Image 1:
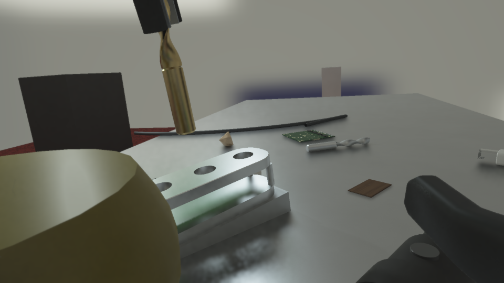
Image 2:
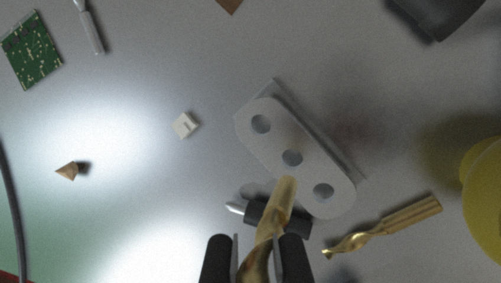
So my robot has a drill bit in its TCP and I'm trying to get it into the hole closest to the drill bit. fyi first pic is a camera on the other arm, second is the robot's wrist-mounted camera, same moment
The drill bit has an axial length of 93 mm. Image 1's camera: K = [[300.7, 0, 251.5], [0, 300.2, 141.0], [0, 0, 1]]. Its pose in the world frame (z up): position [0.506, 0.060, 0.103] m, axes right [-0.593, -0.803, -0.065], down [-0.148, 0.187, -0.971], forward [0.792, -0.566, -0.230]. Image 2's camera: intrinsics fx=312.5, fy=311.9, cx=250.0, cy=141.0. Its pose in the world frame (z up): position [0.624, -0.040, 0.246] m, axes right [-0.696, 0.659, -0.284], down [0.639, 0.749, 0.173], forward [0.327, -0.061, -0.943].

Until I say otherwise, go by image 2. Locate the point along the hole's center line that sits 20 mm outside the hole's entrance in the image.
(288, 169)
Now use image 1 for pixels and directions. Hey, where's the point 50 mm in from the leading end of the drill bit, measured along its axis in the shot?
(168, 53)
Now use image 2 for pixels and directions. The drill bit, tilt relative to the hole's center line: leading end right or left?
Right
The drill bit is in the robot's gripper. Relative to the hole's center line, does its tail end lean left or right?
Left
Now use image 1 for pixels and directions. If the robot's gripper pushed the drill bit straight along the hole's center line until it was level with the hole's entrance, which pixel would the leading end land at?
(195, 171)
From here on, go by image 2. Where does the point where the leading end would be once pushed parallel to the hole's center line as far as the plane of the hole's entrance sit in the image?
(291, 169)
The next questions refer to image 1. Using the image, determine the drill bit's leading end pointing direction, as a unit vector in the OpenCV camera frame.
[0.16, 0.95, 0.25]
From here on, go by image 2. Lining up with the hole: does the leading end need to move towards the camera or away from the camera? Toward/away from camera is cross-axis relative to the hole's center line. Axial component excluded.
Towards
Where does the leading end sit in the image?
(287, 184)
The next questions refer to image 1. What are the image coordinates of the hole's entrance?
(204, 170)
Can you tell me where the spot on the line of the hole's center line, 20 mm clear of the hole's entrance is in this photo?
(199, 141)
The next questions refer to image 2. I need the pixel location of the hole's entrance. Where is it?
(291, 159)
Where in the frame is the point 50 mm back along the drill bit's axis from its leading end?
(272, 227)
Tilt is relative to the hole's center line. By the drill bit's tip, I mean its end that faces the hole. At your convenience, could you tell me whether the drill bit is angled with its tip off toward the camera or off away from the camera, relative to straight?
Toward
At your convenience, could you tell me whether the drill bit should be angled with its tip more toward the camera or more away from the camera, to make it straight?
Away
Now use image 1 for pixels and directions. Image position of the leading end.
(186, 132)
